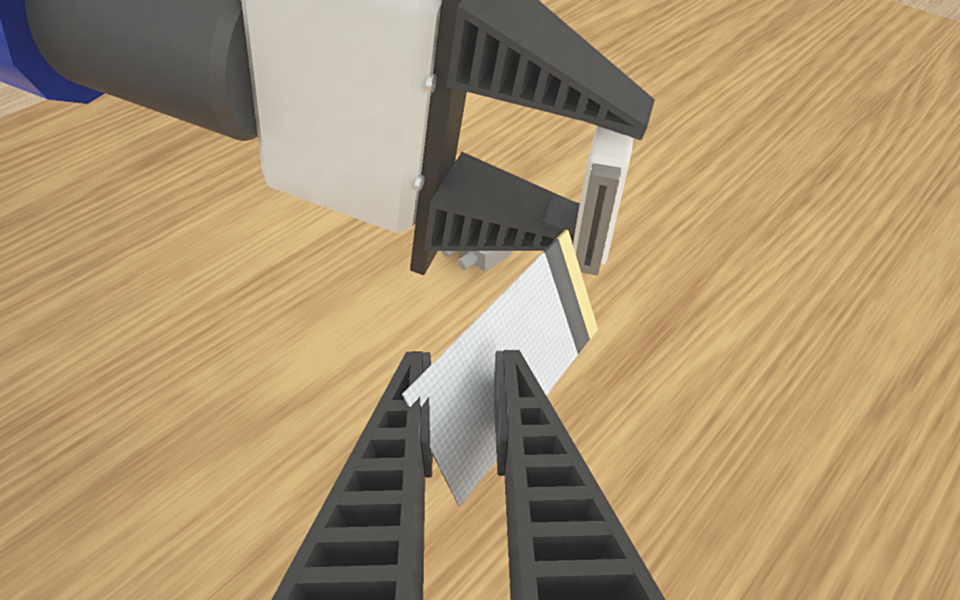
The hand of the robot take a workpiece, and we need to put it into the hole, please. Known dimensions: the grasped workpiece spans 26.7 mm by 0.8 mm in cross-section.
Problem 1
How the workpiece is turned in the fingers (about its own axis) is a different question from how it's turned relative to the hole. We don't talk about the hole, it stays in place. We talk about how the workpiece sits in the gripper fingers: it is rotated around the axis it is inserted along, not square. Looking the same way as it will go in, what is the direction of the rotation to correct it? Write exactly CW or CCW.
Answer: CW
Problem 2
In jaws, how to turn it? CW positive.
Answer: +24°
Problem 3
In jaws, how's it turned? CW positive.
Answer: -24°
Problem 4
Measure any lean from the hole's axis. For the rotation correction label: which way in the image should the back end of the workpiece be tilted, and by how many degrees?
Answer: Right, 19°
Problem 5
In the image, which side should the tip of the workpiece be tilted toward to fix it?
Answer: Left
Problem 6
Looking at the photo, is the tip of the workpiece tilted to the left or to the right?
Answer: To the right.
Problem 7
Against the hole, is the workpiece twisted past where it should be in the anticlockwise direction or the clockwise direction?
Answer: anticlockwise
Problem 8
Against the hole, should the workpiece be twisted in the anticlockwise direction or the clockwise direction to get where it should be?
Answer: clockwise
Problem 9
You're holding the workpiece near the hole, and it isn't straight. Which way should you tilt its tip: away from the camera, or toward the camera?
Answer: toward
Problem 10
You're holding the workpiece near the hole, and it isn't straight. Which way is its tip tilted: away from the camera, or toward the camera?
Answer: away
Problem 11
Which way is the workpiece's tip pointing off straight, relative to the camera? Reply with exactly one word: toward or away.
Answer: away
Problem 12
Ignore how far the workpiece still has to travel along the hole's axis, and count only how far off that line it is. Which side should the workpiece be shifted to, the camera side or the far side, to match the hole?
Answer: The far side, 6.2 mm.
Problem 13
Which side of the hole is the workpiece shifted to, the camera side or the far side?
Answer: The camera side, 6.2 mm.
